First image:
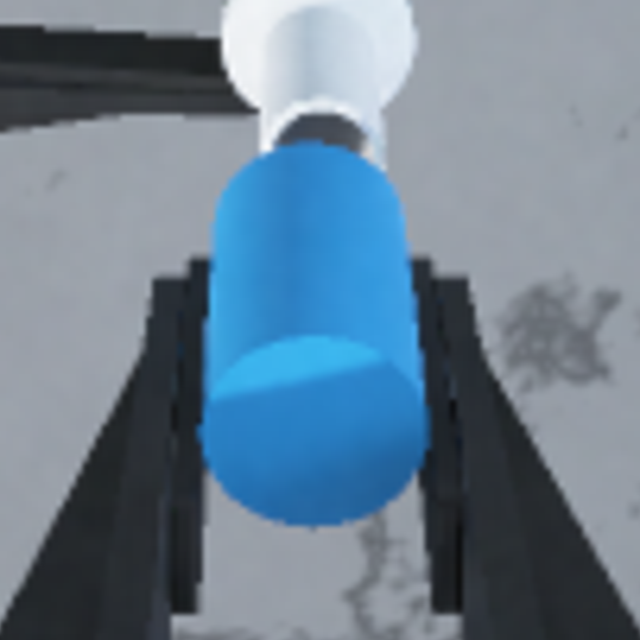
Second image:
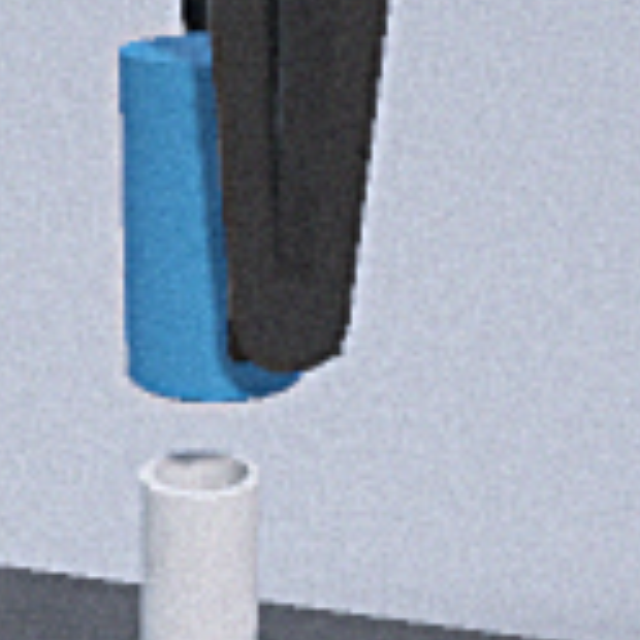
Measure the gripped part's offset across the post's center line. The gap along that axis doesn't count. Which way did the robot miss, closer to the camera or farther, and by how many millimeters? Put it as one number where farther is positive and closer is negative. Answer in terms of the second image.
-1 mm
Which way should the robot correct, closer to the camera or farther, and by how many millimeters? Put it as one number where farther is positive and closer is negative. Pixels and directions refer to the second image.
+1 mm
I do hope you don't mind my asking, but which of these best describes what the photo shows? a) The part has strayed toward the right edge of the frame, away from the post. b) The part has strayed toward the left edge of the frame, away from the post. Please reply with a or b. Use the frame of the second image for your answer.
a
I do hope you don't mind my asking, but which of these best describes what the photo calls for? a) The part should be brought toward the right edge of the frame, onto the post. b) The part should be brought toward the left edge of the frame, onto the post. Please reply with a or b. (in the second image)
b
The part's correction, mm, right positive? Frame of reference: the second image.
-1 mm
